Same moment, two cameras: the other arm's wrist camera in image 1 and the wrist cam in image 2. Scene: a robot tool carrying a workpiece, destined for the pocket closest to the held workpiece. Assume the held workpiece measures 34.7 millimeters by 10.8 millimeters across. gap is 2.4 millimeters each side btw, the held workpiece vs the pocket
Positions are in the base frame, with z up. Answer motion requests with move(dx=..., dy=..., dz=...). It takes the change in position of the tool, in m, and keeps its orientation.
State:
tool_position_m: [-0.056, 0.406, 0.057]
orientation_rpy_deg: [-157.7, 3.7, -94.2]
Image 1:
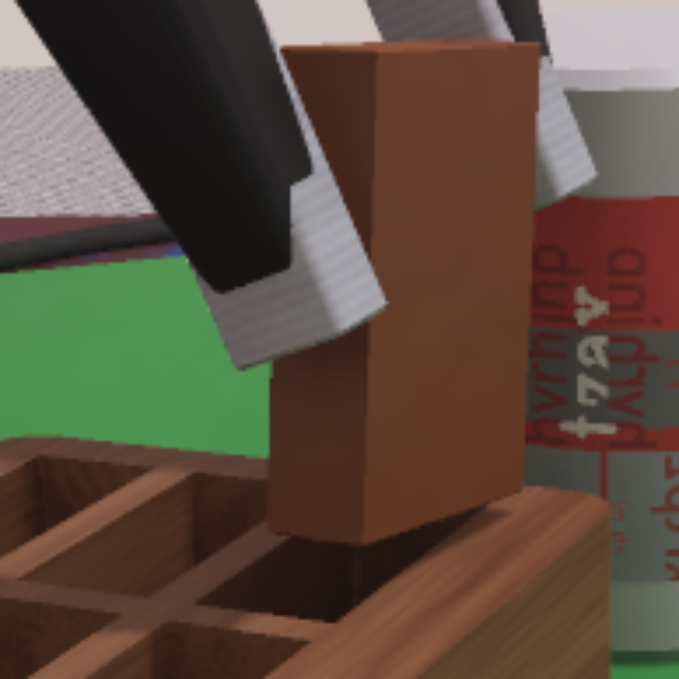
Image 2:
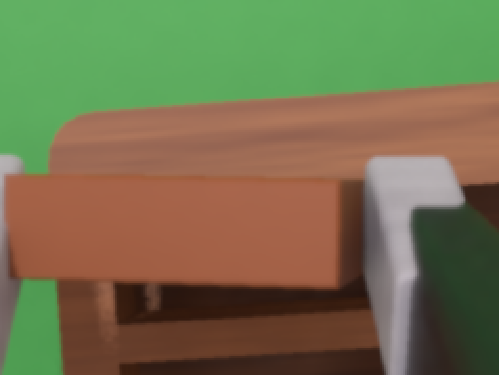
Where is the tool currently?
[-0.056, 0.406, 0.057]
